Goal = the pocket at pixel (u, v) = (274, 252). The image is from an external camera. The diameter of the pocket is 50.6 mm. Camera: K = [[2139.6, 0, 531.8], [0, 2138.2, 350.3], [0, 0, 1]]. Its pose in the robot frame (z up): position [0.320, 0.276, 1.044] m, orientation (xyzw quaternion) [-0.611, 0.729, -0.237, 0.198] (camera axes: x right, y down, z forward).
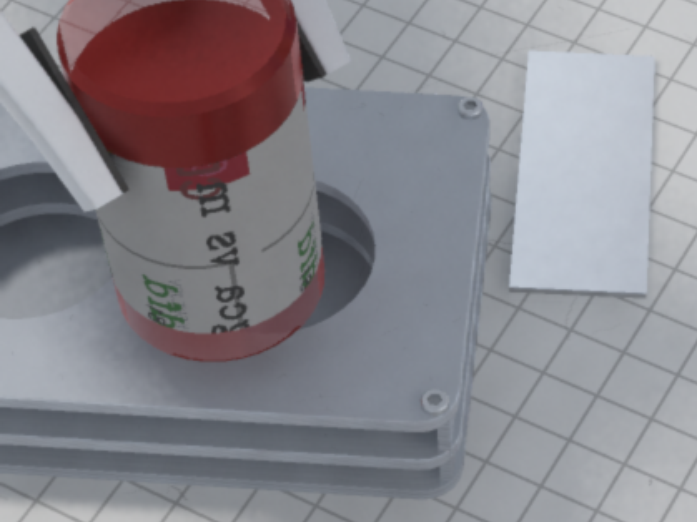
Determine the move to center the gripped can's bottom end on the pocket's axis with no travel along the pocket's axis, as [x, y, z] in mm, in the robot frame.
[19.5, -13.0, 0.0]

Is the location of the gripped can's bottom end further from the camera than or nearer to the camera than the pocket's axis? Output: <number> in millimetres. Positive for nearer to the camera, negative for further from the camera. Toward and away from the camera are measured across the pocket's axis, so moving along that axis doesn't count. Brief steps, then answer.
Bottom at [221, 283], pocket at [274, 252]
Gap along the axis ≈ 15.0 mm
Pushed straight in, it lands at [229, 321]
Its miss has a component of 60.5 px nearer to the camera
Scale that way ≈ 3.19 px/mm
Offset = 60.5 / 3.19 = 19.0 mm
=> 19.0

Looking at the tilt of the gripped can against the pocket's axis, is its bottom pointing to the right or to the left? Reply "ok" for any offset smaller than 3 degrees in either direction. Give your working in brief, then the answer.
Bottom at [221, 283]
50 mm back along its center line: [196, 142]
If it were straight, that would be at [195, 143]
The difference has a component of 1.8 px to the right
At about 4.61 px/mm, that's 1.8 / 4.61 = 0.4 mm
Its back end leans asin(0.4 / 50) = 0° that way
=> ok

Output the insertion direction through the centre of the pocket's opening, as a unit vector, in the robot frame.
[0.00, 0.00, -1.00]

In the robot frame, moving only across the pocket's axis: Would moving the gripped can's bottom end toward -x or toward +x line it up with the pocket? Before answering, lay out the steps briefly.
Move to the right ≈ 13.7 mm, along [0.03, -1.00, 0.00]
Move further from the camera ≈ 19.0 mm, along [1.00, 0.03, 0.00]
x: 13.7 × 0.03 + 19.0 × 1.0 = 19.4 mm
=> +x

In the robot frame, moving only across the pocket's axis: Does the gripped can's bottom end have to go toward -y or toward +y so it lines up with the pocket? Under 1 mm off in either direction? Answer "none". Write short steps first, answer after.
Move to the right ≈ 13.7 mm, along [0.03, -1.00, 0.00]
Move further from the camera ≈ 19.0 mm, along [1.00, 0.03, 0.00]
y: 13.7 × -1.0 + 19.0 × 0.03 = -13.1 mm
=> -y
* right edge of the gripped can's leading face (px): [315, 268]
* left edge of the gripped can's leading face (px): [126, 298]
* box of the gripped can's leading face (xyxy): [126, 211, 316, 359]
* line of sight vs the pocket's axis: 39 degrees
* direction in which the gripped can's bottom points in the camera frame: [-0.01, 0.59, 0.81]
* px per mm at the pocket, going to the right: 4.0
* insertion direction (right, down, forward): [0.00, 0.59, 0.81]
